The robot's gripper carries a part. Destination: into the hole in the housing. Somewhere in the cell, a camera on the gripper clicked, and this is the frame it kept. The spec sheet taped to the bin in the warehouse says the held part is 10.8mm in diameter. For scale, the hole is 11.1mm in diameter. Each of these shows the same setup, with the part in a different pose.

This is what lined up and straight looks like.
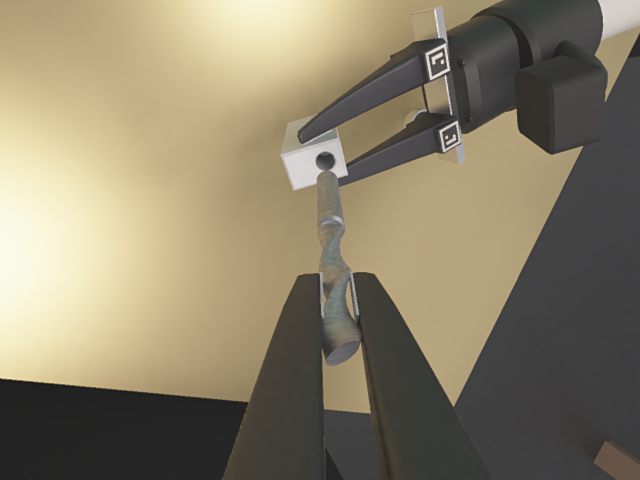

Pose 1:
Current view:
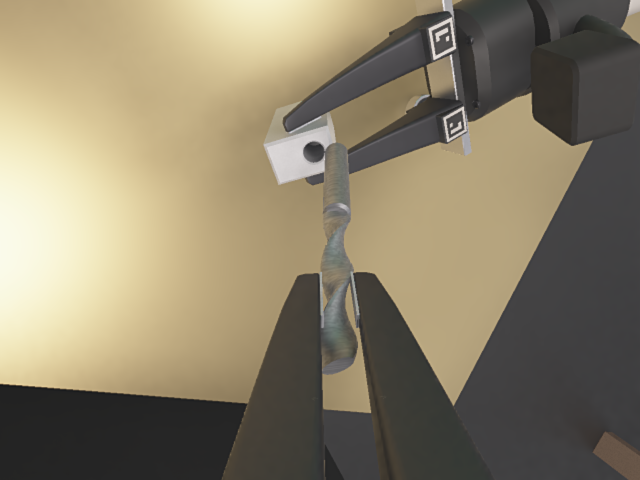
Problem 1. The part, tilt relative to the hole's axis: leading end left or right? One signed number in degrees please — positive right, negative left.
3
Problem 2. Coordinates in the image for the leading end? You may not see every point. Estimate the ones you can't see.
(336, 151)
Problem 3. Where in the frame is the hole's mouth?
(313, 152)
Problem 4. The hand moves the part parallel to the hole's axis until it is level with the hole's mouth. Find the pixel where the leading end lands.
(335, 146)

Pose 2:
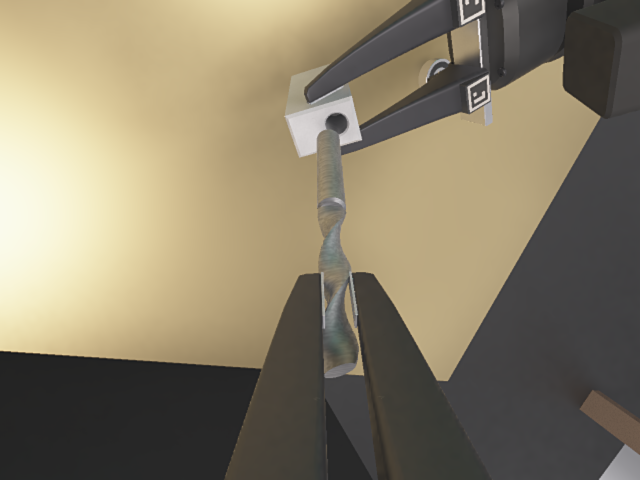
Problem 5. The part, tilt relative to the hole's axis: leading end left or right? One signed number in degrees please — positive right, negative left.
1
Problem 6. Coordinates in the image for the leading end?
(328, 138)
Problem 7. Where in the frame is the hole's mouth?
(336, 124)
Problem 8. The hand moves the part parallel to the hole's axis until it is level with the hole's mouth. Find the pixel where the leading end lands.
(327, 128)

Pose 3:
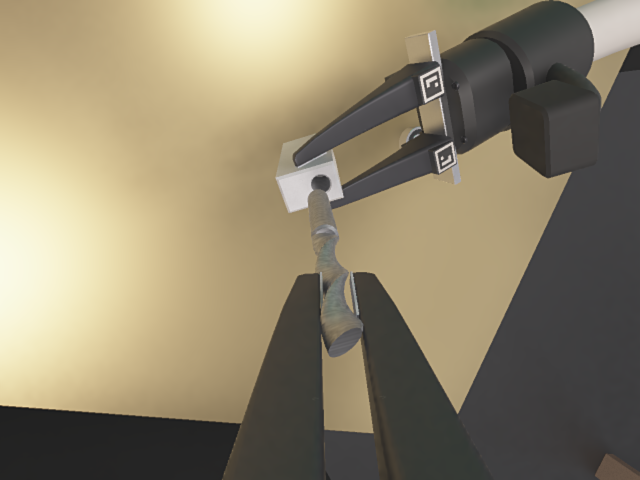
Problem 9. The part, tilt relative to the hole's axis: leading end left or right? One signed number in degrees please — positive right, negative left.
-2
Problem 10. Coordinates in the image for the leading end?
(317, 198)
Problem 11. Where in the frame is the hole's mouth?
(320, 184)
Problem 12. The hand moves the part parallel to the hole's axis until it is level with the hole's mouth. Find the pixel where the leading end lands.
(317, 184)

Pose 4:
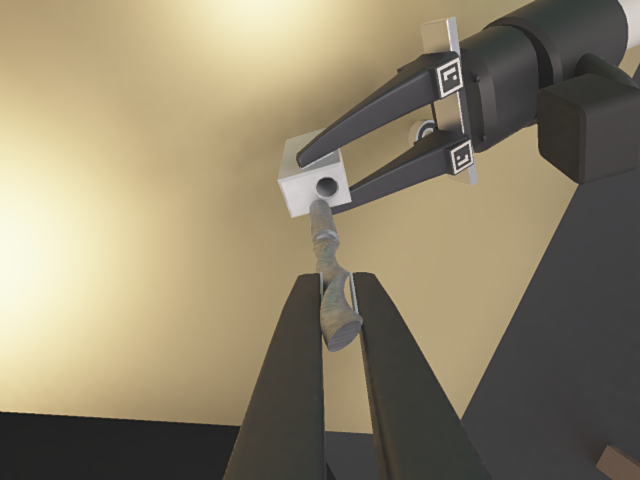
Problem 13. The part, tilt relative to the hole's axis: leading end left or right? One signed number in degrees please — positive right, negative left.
-3
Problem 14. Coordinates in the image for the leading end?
(319, 208)
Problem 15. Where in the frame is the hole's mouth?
(326, 187)
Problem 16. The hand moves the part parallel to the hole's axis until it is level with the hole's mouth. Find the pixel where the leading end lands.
(319, 205)

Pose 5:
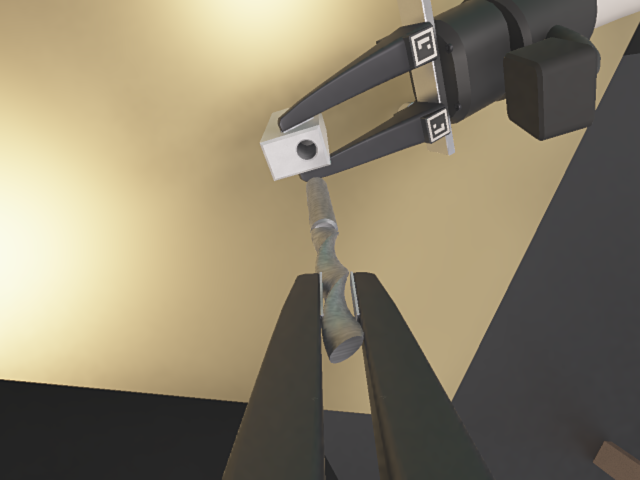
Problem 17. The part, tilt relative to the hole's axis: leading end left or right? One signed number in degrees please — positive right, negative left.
-3
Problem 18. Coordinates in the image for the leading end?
(316, 186)
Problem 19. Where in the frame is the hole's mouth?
(306, 150)
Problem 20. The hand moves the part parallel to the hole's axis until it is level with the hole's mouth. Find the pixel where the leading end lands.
(315, 171)

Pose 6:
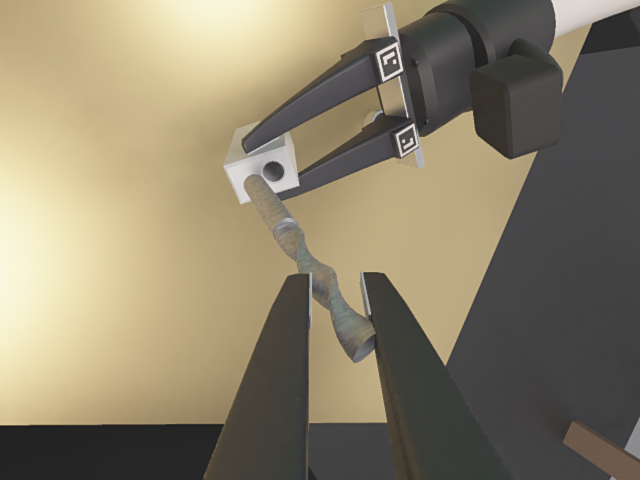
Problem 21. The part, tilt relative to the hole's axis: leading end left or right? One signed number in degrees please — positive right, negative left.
-17
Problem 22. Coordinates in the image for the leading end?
(253, 183)
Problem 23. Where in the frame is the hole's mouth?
(273, 172)
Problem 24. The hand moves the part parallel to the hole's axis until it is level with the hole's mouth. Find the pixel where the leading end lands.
(255, 174)

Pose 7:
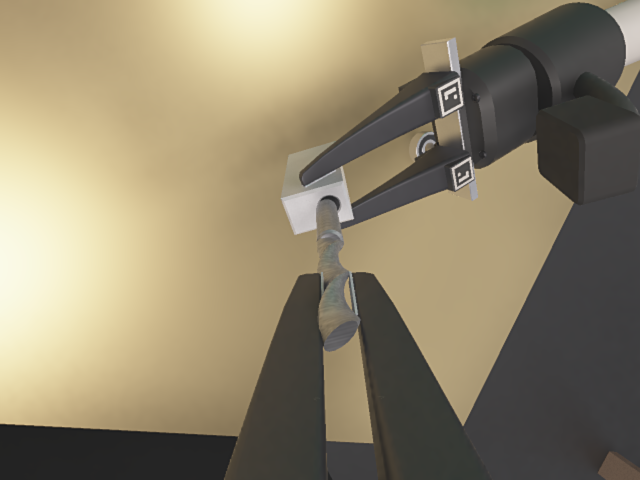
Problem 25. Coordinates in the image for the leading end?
(326, 208)
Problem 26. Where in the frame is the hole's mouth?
(329, 205)
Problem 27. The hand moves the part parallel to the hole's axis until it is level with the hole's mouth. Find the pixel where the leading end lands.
(326, 208)
